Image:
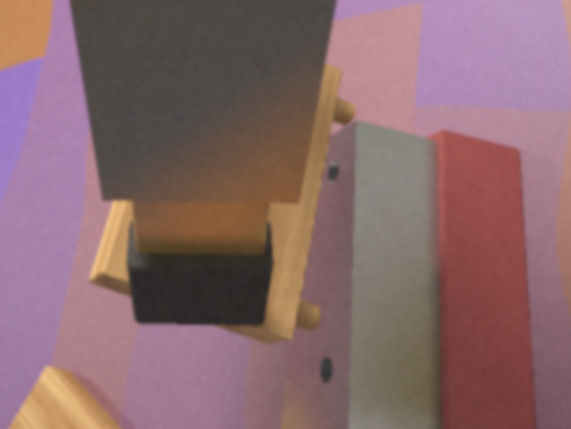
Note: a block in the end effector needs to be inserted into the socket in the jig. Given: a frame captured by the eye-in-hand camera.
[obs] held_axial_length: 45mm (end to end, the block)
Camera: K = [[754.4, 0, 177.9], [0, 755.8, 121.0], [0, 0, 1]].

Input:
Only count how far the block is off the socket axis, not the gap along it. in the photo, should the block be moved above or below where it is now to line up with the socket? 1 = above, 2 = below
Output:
2
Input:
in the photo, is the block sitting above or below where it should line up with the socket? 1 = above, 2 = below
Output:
1
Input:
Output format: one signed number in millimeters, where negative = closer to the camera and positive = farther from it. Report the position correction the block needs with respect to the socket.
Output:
16.4
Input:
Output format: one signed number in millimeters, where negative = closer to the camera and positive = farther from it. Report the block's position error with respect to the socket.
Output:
-16.4
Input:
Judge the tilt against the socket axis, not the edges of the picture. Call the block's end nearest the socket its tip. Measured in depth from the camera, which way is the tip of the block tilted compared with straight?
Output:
Toward the camera
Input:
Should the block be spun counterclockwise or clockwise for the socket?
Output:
Clockwise
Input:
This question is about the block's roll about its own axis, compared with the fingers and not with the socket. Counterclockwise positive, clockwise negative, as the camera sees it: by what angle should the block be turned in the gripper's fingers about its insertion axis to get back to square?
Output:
17°
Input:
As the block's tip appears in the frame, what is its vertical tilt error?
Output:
Tip tilted down
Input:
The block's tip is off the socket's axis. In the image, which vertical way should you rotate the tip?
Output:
Up
